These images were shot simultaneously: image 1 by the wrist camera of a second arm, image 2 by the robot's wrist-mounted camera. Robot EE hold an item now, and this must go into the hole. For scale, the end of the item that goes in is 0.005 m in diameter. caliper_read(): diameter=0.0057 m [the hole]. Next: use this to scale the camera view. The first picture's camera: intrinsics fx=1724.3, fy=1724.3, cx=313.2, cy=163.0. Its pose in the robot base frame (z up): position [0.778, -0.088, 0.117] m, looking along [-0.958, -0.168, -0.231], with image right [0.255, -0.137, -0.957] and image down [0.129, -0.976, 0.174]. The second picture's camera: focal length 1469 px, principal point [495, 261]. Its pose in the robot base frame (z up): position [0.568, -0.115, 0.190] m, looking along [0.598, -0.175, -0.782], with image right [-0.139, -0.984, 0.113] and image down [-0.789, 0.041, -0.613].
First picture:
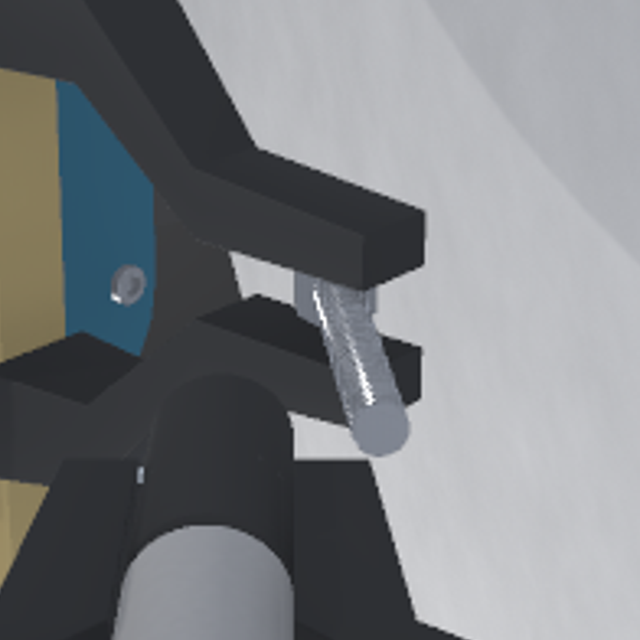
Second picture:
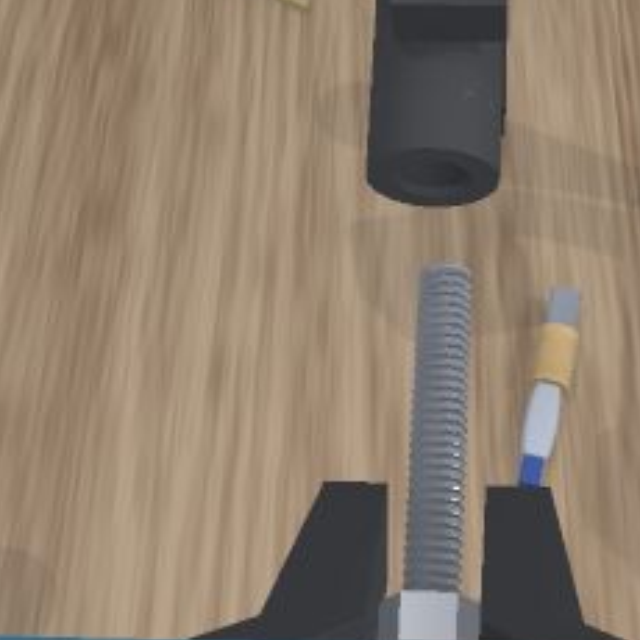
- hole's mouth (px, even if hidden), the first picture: [222, 440]
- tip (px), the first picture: [381, 430]
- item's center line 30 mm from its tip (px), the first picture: [337, 294]
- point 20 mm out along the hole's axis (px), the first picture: [231, 341]
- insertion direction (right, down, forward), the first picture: [0.01, 0.29, -0.96]
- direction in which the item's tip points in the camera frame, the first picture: [0.10, 0.29, -0.95]
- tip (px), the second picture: [445, 274]
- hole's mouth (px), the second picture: [432, 178]
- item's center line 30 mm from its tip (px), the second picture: [431, 598]
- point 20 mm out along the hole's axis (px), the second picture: [423, 406]
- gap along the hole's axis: 3.4 mm
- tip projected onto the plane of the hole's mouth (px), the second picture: [446, 239]
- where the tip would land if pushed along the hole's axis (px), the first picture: [383, 449]

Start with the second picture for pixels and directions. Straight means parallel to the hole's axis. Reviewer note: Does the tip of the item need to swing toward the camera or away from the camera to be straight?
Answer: The tip needs to swing 5° toward the camera.

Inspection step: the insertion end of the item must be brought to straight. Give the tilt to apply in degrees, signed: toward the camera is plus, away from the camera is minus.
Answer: 5°

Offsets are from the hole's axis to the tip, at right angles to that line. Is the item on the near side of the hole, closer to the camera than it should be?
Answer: No

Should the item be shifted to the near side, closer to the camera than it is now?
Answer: Yes
